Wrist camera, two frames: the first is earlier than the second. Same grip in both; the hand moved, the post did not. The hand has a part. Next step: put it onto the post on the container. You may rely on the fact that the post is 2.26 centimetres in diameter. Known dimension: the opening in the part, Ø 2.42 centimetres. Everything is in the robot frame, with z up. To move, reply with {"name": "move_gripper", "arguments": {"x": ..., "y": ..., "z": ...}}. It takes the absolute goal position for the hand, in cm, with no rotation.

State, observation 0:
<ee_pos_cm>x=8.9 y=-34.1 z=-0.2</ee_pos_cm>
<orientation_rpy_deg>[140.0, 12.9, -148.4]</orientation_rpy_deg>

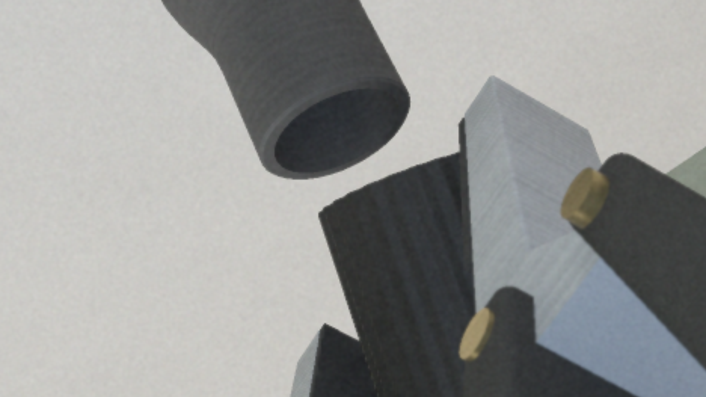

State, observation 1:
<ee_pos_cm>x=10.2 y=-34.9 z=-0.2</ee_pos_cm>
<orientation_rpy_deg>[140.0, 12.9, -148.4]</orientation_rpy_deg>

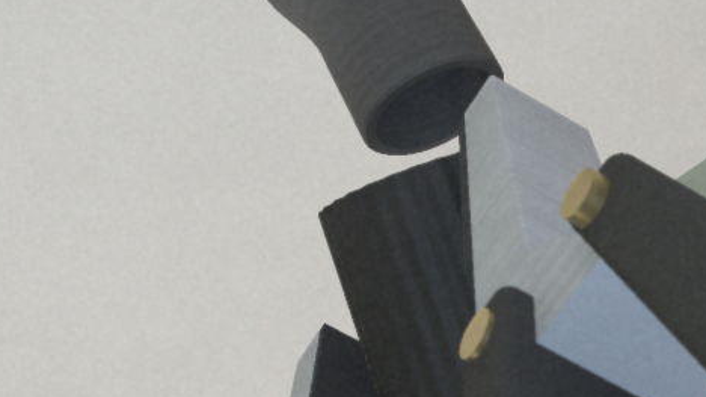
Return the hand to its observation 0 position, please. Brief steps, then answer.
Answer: Now at x=10.2 y=-34.9 z=-0.2
Move by x=-1.3 y=0.8 z=0.0
x: 10.2 - 1.3 = 8.9
y: -34.9 + 0.8 = -34.1
z: -0.2 + 0.0 = -0.2
Answer: {"name": "move_gripper", "arguments": {"x": 8.9, "y": -34.1, "z": -0.2}}
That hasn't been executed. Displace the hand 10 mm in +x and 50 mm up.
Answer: {"name": "move_gripper", "arguments": {"x": 11.2, "y": -34.9, "z": 4.8}}
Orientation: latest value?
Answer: [140.0, 12.9, -148.4]
